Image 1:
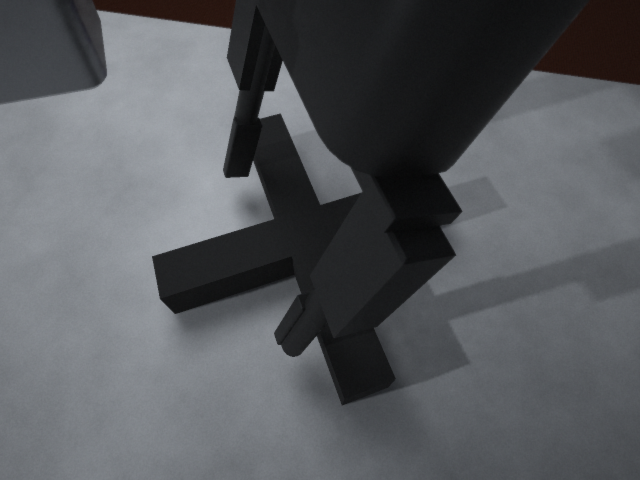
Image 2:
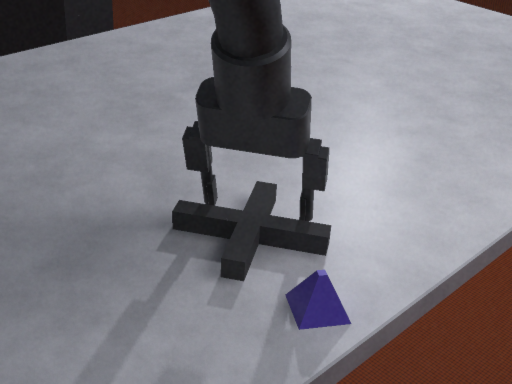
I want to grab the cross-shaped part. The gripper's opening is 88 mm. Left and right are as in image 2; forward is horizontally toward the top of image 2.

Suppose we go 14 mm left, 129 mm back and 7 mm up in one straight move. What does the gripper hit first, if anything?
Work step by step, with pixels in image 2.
Path of the gripper's tip: (257, 209) to (242, 281)
Height above the table: 18 mm to 24 mm
After 4 mm, a finger hits the cross-shaped part at (299, 219).
Answer: The cross-shaped part
